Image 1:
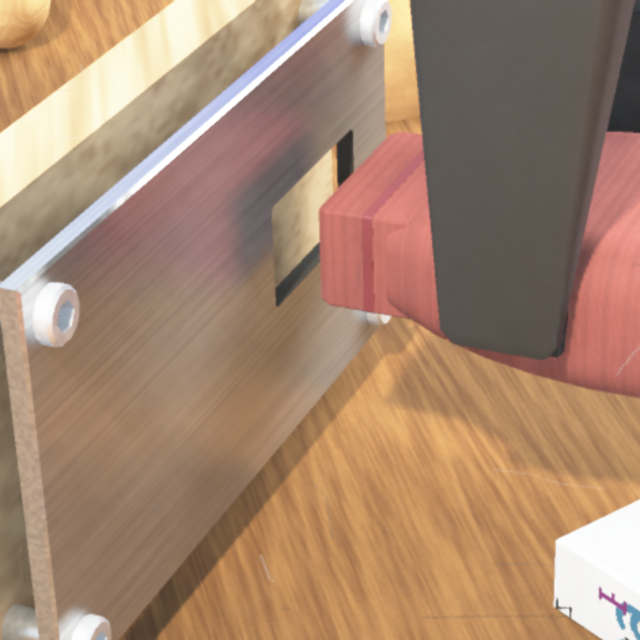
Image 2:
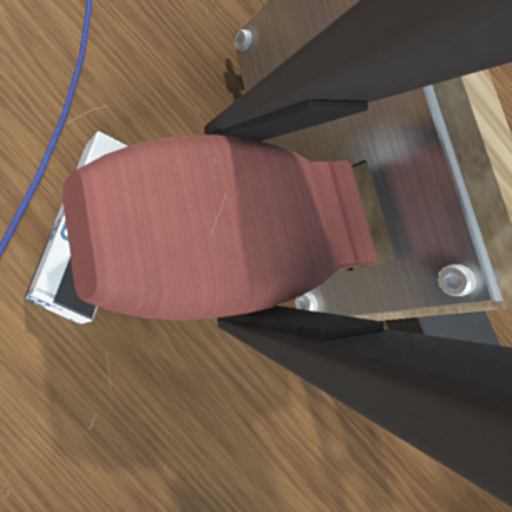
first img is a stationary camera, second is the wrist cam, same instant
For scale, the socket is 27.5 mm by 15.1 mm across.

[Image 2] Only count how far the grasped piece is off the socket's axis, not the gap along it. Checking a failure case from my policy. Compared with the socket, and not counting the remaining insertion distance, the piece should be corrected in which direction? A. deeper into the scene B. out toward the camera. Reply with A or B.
A
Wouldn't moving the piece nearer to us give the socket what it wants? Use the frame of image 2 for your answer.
No
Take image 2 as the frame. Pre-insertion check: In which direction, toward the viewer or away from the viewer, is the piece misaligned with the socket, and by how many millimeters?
Toward the viewer, 1 mm
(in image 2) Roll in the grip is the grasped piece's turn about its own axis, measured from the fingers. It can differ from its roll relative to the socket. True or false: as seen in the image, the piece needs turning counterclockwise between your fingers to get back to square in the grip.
False
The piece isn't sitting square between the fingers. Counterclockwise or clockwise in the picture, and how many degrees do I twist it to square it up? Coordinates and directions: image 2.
Clockwise, 13°
